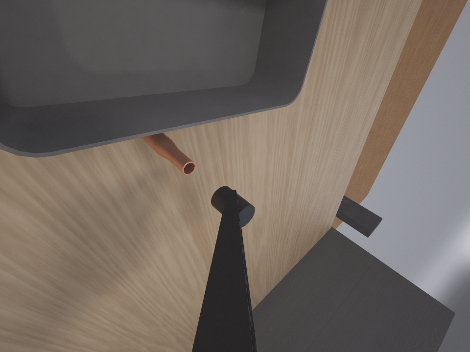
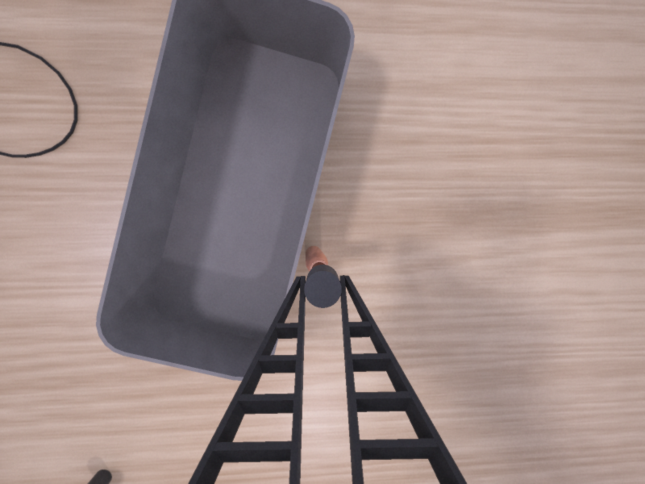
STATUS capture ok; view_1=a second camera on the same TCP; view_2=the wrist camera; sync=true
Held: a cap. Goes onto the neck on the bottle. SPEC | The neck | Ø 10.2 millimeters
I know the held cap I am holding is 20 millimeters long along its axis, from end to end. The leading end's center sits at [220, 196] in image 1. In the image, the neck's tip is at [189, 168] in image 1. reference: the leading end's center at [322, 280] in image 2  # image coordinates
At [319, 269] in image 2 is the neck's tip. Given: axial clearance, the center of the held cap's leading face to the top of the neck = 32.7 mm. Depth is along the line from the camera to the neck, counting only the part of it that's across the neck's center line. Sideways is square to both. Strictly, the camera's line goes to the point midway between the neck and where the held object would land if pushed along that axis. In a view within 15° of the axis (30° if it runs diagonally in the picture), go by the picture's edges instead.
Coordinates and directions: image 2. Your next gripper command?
Tilt the cap's back end 3° right, pivoting on its leading end. Then guide it straight on.
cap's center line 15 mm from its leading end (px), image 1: [238, 211]
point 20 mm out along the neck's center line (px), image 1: [207, 184]
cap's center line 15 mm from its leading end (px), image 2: [322, 286]
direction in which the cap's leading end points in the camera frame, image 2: [0.00, -0.05, 1.00]
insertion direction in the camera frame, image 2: [-0.06, -0.04, 1.00]
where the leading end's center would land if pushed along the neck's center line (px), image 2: [319, 270]
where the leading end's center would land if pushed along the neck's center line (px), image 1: [188, 168]
